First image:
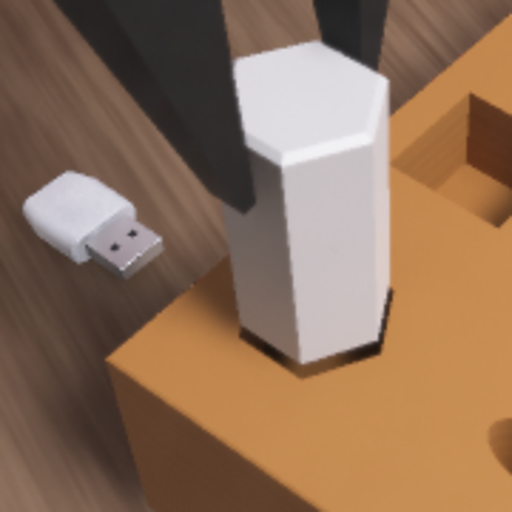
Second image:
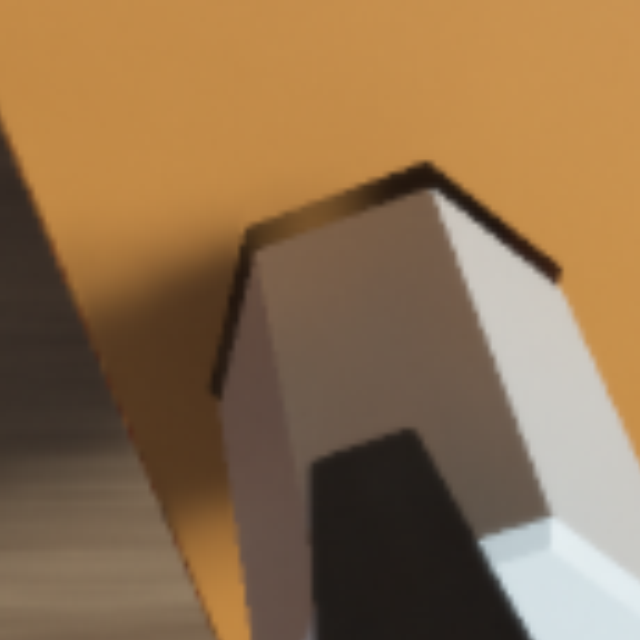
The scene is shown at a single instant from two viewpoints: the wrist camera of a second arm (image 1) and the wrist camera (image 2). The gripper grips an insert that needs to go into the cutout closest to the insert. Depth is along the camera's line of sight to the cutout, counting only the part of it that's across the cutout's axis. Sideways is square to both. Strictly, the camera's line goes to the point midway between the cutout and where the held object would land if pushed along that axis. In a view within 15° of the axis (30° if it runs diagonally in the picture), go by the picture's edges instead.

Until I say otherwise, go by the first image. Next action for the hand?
It's lined up and straight, so slide it straight in.
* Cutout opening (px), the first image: [317, 313]
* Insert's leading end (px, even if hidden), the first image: [317, 305]
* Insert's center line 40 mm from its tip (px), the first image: [304, 143]
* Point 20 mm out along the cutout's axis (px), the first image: [312, 239]
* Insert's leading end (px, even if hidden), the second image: [384, 343]
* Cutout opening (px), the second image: [381, 331]
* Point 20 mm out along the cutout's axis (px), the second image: [418, 455]
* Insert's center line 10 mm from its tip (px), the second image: [401, 403]
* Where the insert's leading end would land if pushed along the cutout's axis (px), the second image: [381, 331]
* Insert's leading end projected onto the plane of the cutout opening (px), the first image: [317, 313]
